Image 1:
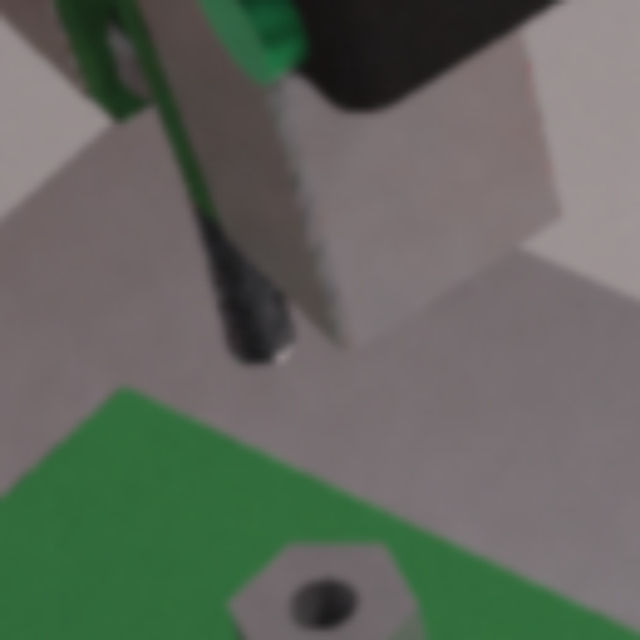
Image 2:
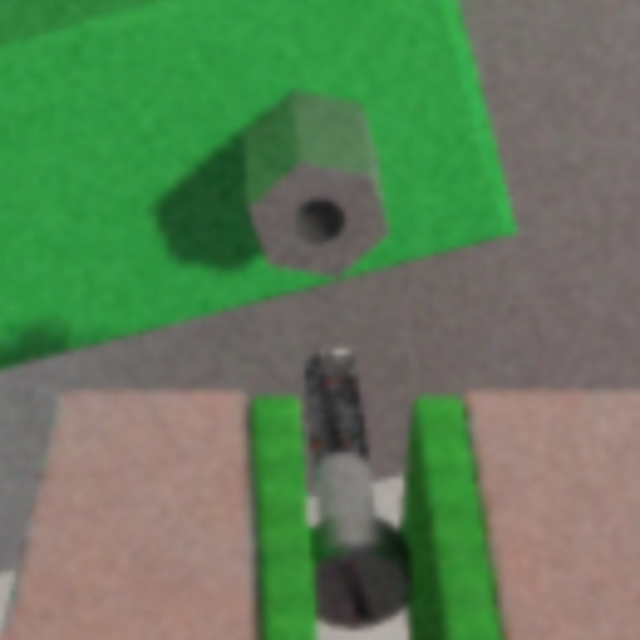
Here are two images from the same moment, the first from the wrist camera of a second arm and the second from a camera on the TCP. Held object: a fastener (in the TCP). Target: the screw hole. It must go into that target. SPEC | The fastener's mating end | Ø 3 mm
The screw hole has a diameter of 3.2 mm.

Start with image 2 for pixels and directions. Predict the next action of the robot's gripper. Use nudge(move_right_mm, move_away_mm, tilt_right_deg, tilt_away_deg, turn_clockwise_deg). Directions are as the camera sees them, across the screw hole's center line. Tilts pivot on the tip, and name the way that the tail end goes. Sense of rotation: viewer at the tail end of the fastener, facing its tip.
nudge(0.3, 0.5, 0, 0, 0)
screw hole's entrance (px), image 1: (322, 605)
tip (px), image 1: (262, 344)
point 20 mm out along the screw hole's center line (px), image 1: (238, 272)
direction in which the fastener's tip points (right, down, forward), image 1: [0.08, 0.61, 0.78]
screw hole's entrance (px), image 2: (319, 221)
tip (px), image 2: (330, 368)
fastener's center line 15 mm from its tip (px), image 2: (351, 551)
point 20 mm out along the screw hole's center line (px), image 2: (343, 426)
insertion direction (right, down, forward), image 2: [0.00, -0.58, 0.82]
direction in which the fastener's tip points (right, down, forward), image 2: [0.00, -0.58, 0.82]
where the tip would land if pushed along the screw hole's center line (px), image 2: (313, 215)
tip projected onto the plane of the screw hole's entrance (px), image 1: (325, 596)
